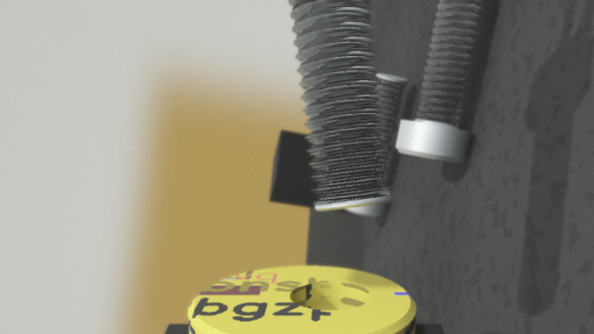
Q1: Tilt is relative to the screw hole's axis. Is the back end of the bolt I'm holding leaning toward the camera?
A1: No.

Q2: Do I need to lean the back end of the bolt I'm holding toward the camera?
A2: Yes.

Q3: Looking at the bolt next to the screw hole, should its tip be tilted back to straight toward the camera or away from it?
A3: Its tip should be tilted back away from the camera.

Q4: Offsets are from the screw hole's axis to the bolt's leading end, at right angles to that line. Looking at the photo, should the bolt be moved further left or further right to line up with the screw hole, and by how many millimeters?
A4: Further left, 6 mm

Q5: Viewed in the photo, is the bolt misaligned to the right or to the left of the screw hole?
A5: Right

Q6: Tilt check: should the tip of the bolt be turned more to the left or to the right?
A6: left

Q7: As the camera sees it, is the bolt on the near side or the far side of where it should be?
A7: the near side

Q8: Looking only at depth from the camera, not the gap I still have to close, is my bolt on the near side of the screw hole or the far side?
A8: It's on the near side.
